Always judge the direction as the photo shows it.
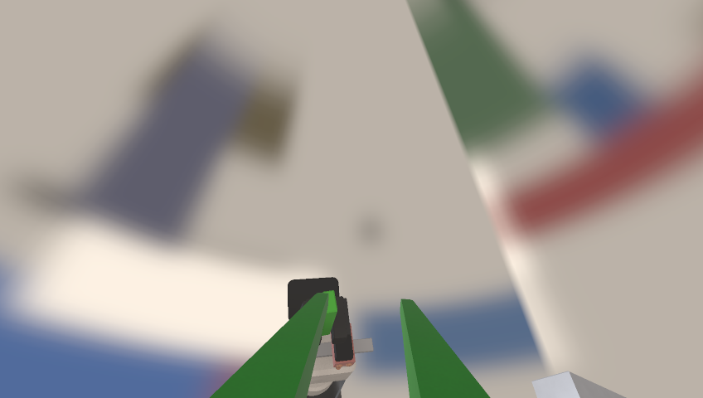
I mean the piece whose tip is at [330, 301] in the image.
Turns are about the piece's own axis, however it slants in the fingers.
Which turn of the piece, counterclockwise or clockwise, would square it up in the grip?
Clockwise
